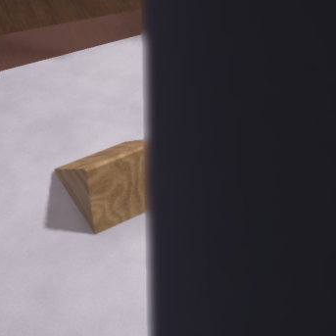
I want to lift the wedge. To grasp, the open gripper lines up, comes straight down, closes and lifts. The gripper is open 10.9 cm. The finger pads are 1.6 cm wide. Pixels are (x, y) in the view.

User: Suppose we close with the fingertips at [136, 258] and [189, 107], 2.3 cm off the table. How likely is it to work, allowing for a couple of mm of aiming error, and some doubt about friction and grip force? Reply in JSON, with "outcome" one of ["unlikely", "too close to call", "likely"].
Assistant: {"outcome": "unlikely"}
